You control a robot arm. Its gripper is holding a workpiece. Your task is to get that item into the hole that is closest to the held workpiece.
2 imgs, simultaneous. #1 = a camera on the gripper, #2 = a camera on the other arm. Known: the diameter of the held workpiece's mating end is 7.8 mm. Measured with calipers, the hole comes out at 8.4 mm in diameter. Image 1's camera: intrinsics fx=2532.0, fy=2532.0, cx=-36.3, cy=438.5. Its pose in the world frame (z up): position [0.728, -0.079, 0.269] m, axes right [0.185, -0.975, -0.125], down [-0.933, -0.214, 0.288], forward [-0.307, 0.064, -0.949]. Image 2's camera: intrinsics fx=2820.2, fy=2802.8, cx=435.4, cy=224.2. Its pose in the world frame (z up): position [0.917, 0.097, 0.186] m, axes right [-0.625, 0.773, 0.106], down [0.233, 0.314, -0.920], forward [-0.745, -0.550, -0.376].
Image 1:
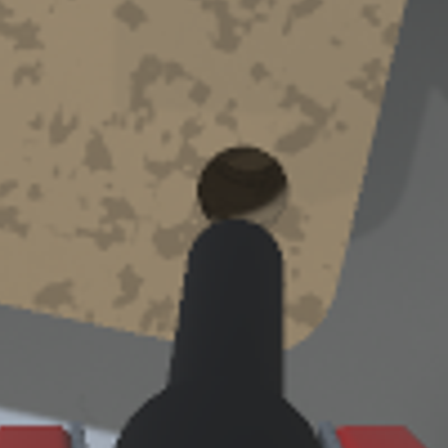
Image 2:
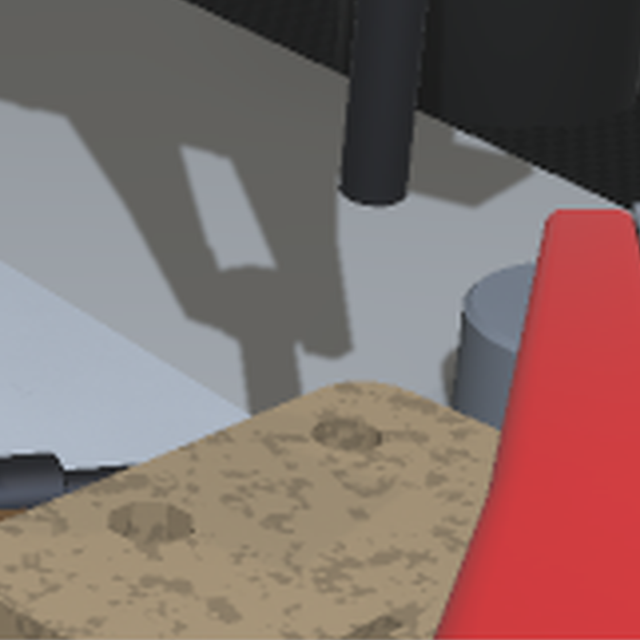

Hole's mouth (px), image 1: [243, 190]
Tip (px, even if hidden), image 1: [235, 264]
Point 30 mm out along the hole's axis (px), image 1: [235, 263]
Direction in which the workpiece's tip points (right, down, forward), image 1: [0.12, -0.29, 0.95]
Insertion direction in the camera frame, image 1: [0.13, -0.29, 0.95]
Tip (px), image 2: [372, 195]
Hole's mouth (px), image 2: [347, 435]
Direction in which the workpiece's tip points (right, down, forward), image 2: [-0.10, 0.92, 0.37]
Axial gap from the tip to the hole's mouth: 30.7 mm
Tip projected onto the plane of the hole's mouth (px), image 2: [346, 435]
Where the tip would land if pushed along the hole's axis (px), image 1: [243, 190]
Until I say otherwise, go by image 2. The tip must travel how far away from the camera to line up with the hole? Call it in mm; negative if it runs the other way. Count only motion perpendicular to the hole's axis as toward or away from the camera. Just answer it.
0.0
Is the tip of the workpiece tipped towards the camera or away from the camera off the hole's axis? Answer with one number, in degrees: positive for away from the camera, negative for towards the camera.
0
